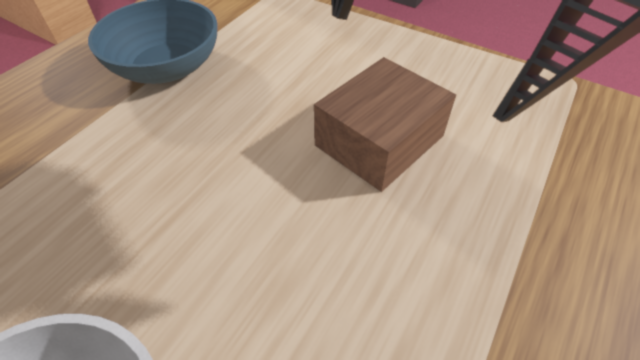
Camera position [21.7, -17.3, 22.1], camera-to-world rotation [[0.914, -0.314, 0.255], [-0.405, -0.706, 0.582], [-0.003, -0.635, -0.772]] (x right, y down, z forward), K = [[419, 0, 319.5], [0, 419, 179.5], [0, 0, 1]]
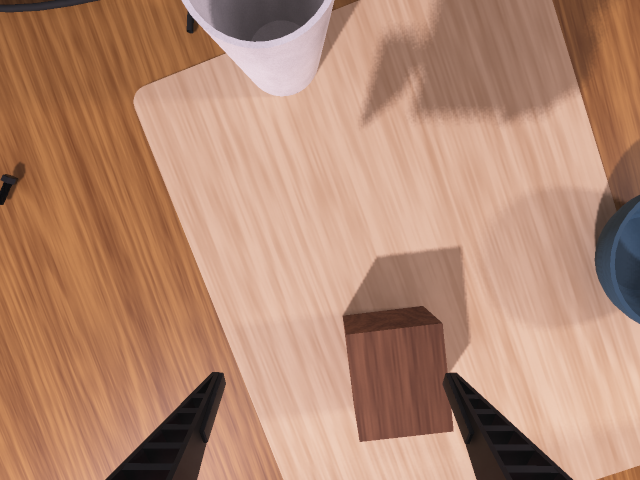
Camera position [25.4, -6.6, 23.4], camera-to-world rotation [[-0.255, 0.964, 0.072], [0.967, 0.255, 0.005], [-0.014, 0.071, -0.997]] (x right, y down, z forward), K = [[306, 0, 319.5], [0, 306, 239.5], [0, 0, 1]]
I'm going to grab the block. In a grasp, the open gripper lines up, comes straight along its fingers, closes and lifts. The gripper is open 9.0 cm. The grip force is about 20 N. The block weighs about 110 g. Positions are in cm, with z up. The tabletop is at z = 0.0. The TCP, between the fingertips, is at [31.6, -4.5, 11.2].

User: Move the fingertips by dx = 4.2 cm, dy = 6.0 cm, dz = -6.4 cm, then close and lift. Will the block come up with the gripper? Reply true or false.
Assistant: false

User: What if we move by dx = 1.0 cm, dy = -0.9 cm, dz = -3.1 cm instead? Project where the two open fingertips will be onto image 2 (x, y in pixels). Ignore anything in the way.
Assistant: [223, 360] and [397, 360]

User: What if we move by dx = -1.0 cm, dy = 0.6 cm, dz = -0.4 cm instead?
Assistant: [246, 354] and [459, 354]
